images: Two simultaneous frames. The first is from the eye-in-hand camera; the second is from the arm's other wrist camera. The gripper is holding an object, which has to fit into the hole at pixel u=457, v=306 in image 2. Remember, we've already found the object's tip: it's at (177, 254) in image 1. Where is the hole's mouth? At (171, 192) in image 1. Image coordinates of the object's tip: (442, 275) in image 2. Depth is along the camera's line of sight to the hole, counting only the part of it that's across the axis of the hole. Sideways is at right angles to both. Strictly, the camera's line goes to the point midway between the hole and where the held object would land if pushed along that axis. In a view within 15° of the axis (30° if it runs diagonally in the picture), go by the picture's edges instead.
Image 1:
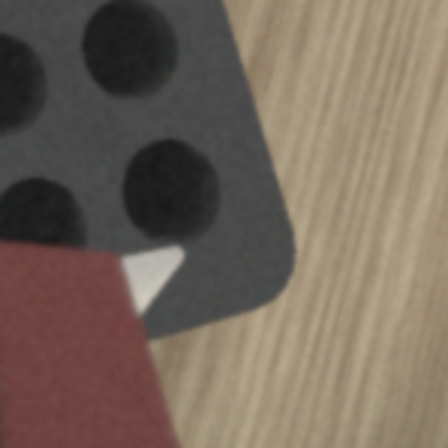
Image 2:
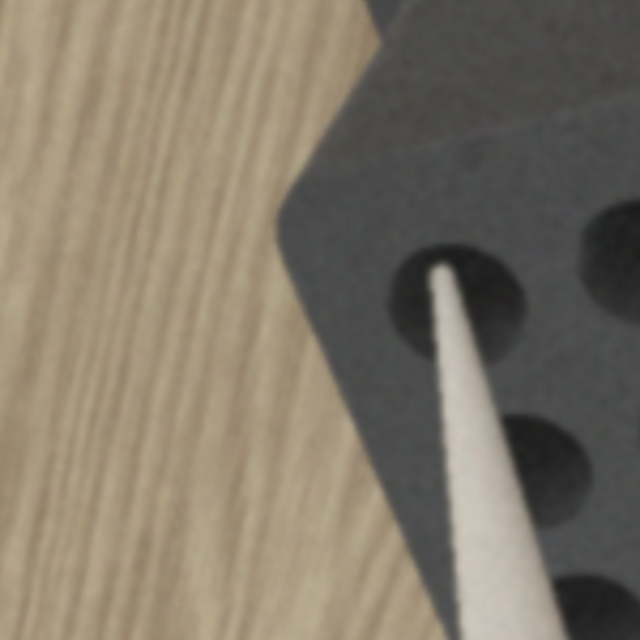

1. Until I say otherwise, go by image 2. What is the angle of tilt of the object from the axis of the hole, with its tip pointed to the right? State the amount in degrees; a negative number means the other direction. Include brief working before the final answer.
Tip at (442, 275)
30 mm back along its center line: (501, 577)
If it were straight, that would be at (303, 570)
The difference has a component of 182.3 px to the right
At about 20.91 px/mm, that's 182.3 / 20.91 = 8.7 mm
Its back end leans asin(8.7 / 30) = 17° that way, so its tip points to the left
So: -17
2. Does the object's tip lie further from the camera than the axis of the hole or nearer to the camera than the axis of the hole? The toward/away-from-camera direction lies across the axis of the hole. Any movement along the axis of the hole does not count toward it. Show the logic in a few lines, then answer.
Tip at (442, 275), hole at (457, 306)
Gap along the axis ≈ 4.1 mm
Pushed straight in, it lands at (457, 243)
Its miss has a component of 58.3 px nearer to the camera
Scale that way ≈ 14.2 px/mm
Offset = 58.3 / 14.2 = 4.1 mm
So: nearer
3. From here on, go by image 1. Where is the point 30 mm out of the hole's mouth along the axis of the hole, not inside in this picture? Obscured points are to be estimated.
(242, 237)
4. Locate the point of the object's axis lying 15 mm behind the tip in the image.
(149, 271)
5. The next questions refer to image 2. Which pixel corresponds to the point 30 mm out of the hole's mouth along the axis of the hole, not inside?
(328, 595)
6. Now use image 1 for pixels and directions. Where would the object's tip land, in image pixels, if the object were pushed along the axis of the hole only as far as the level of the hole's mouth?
(169, 247)
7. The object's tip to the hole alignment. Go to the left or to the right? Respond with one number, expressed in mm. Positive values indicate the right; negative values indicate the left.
0.4
